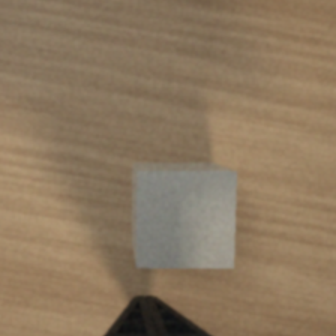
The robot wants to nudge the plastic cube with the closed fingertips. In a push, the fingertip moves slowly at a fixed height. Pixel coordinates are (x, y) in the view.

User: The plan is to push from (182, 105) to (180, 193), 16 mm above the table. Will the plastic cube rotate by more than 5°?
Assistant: No.
